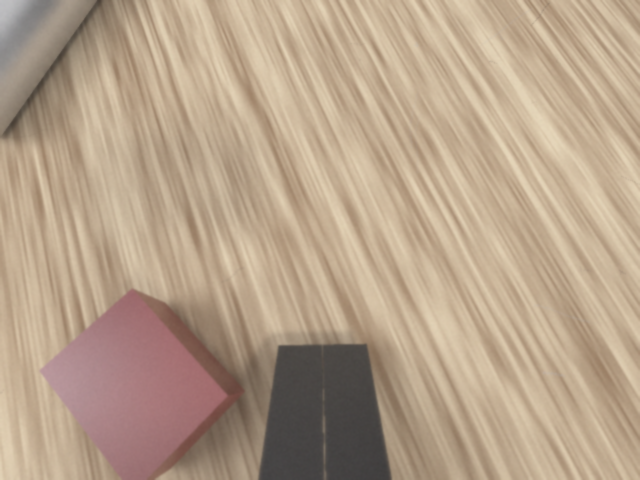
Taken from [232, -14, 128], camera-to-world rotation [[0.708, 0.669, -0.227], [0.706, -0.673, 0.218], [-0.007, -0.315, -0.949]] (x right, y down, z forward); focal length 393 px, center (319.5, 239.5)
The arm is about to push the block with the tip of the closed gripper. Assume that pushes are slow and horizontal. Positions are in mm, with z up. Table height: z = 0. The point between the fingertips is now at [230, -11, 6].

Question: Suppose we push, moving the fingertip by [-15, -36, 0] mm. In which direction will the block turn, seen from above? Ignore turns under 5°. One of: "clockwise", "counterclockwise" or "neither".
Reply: clockwise
